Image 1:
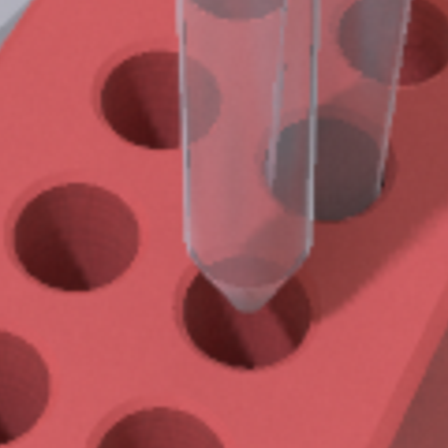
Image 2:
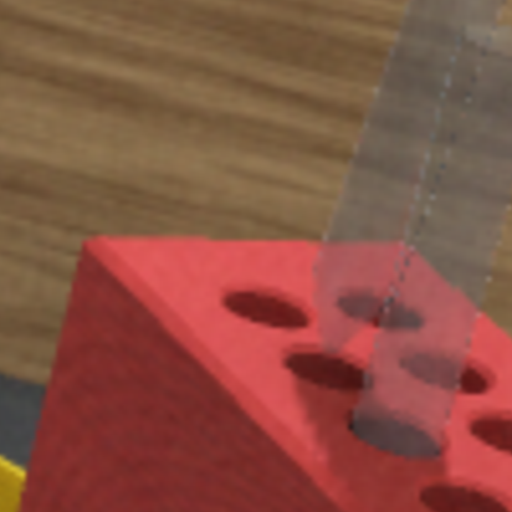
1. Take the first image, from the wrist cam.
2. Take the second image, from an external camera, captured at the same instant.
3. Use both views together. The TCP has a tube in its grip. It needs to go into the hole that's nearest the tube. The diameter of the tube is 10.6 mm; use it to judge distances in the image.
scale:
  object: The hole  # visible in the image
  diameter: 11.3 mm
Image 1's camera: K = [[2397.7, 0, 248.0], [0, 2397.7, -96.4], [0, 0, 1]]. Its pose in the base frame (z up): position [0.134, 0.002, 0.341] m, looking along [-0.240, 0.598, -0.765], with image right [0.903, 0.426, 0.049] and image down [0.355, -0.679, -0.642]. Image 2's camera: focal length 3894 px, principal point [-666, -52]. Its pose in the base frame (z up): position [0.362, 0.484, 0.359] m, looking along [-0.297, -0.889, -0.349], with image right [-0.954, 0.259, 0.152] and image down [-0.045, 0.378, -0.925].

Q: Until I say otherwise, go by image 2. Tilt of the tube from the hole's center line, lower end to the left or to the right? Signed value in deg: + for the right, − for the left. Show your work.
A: Lower end at [329, 348]
30 mm back along its center line: [408, 134]
If it were straight, that would be at [389, 130]
The difference has a component of 19.5 px to the right
At about 8.48 px/mm, that's 19.5 / 8.48 = 2.3 mm
Its top leans asin(2.3 / 30) = 4° that way, so its lower end points to the left
=> -4
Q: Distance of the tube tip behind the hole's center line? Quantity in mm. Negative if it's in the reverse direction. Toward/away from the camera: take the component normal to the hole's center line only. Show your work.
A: Image 2: lower end at [329, 348], hole at [330, 367]
Image 1: lower end at [248, 299], hole at [247, 306]
Let g be the gap along the axis, d the offset away from image 2's camera, and s the offset to the right in image 2
s ≈ -0.6 mm
In image 2 it looks 2.3 mm out along the axis: 0.92 g + 0.39 d = 2.3
In image 1 it looks 0.0 mm across the axis (right is positive): -0.82 d - 0.57 s = 0.0
Solving: g = 2.3 mm, d = 0.4 mm
=> 0.4
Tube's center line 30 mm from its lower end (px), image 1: [248, 77]
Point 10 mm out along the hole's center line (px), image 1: [253, 244]
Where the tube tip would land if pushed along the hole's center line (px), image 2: [325, 364]
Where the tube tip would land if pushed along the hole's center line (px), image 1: [247, 313]
